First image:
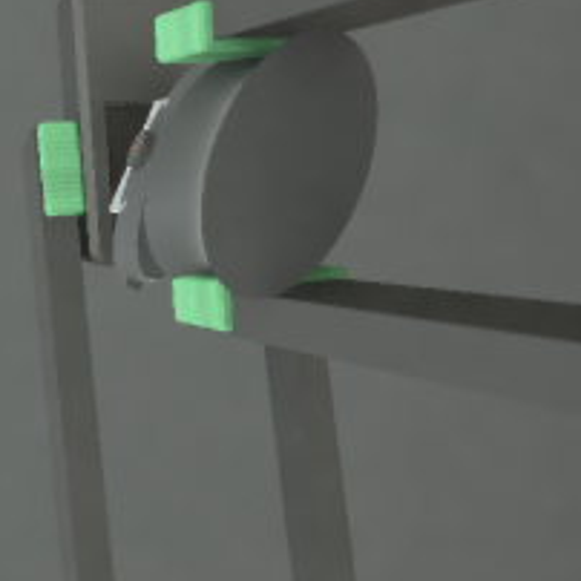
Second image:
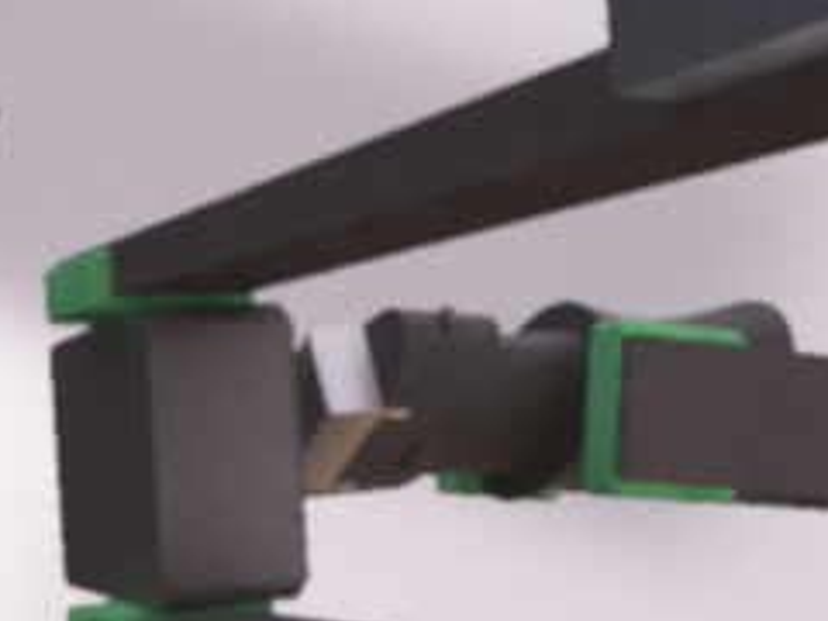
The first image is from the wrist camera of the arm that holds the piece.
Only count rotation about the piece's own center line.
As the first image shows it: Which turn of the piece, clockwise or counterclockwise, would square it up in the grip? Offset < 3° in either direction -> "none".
Counterclockwise
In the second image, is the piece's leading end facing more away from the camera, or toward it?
Toward
